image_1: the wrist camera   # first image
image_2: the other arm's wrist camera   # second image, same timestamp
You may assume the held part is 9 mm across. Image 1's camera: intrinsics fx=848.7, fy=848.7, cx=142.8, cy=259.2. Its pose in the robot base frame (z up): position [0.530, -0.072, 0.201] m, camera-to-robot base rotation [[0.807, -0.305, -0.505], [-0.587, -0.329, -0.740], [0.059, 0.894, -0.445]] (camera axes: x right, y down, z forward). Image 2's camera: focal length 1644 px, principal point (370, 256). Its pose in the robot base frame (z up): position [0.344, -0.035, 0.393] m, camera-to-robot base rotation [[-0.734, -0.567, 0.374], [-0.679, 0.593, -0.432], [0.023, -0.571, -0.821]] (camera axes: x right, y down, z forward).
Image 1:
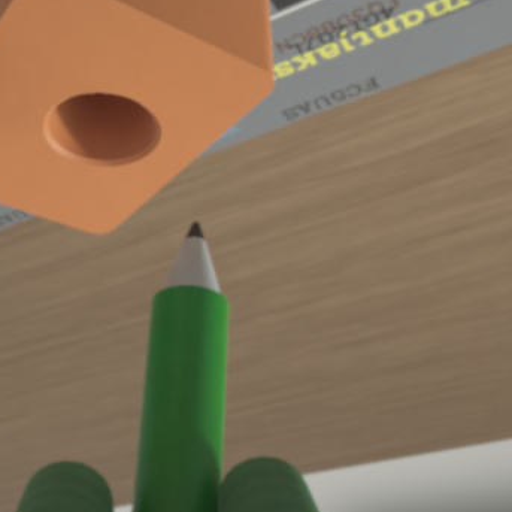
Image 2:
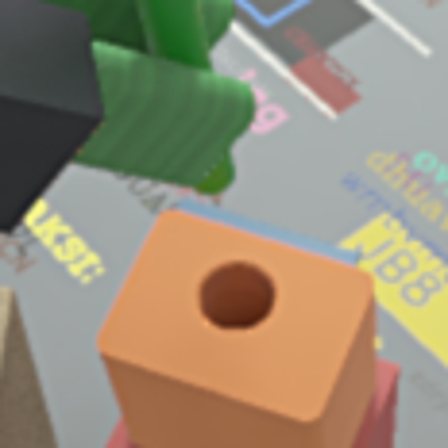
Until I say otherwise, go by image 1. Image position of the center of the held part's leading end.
(196, 223)

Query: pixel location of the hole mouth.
(102, 131)

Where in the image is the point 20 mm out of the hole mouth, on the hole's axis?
(94, 263)

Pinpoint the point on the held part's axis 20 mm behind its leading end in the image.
(185, 372)

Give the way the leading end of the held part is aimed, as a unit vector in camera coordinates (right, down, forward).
[0.09, -0.85, 0.52]

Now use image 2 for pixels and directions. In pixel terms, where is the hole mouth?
(236, 296)

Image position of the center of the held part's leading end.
(217, 202)

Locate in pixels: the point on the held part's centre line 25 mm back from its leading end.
(201, 135)

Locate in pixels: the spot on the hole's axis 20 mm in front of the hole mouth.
(227, 243)

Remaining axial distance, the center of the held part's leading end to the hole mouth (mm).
14.3 mm

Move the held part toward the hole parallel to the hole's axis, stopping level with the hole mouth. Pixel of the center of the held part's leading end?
(224, 241)

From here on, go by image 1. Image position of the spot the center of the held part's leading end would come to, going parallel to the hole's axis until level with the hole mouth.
(195, 131)

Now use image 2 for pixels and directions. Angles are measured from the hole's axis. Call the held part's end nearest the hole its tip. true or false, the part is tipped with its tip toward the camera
false

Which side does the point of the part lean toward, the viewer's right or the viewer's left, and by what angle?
The viewer's right, 2°

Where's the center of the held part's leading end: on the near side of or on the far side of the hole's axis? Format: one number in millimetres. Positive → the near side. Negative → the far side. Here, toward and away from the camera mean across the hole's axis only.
-12.3

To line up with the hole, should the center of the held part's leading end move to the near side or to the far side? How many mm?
near side, 12.3 mm

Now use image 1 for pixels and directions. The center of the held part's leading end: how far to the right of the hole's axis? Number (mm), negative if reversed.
12.3

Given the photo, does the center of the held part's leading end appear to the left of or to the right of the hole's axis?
right

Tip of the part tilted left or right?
Right

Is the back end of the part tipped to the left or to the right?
left
